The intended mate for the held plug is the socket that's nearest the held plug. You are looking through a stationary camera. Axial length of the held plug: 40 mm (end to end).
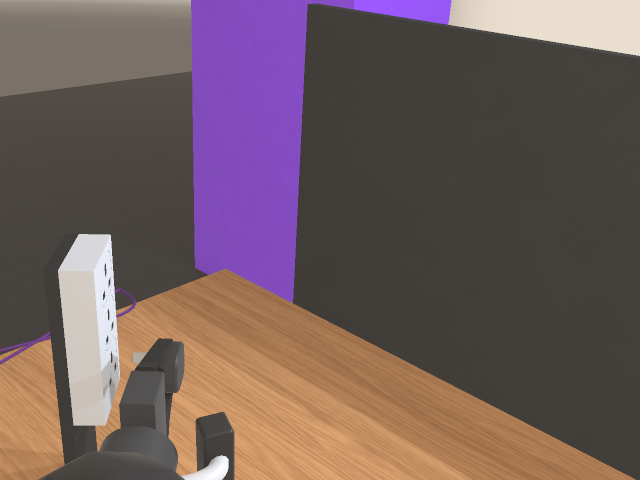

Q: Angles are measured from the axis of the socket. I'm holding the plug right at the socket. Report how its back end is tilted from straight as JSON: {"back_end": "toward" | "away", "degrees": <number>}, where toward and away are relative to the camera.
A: {"back_end": "toward", "degrees": 3}
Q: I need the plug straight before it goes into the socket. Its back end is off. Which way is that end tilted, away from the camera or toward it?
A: Toward the camera.
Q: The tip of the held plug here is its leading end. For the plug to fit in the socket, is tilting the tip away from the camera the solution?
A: No
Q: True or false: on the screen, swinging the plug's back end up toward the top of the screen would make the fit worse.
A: False
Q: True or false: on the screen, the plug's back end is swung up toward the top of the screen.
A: False
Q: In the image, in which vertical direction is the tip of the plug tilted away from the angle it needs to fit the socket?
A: Up
